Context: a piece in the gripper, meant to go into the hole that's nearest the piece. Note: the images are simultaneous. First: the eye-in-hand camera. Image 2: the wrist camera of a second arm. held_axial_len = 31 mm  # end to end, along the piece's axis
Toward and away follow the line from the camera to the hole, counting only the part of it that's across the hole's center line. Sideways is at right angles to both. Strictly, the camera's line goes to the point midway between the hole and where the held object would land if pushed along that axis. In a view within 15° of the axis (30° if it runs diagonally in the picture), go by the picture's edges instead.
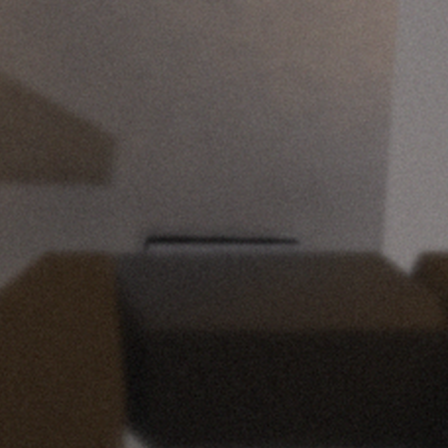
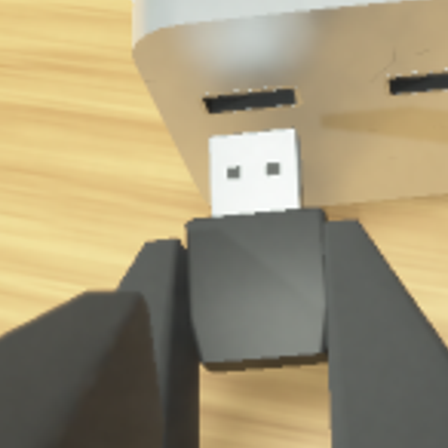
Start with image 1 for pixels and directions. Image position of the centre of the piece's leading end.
(225, 272)
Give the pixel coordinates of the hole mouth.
(221, 267)
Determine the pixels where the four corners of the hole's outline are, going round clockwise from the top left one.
(145, 235), (300, 238), (297, 299), (143, 295)
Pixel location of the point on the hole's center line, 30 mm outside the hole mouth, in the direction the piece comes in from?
(279, 401)
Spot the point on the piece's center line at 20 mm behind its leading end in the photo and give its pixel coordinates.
(265, 339)
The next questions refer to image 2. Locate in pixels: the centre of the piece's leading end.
(254, 137)
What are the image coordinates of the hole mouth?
(250, 100)
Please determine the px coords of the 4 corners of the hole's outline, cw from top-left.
(201, 97), (292, 87), (297, 104), (208, 113)
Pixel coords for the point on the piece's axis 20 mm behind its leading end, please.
(261, 279)
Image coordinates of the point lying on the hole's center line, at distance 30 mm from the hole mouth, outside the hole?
(259, 309)
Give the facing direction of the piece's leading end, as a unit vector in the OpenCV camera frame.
[-0.09, -0.93, 0.34]
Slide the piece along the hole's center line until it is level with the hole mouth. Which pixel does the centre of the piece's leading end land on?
(253, 103)
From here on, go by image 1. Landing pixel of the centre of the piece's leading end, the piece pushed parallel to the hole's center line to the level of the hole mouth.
(217, 255)
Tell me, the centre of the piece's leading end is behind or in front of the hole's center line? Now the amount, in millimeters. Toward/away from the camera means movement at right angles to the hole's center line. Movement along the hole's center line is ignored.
in front, 1.0 mm
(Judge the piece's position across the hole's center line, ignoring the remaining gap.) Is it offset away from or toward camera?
Toward
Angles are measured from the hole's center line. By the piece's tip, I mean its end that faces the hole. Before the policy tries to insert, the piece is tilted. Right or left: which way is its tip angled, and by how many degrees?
Left, 2 degrees
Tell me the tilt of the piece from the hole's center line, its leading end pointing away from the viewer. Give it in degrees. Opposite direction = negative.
+3
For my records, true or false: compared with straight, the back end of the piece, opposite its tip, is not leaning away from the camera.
True
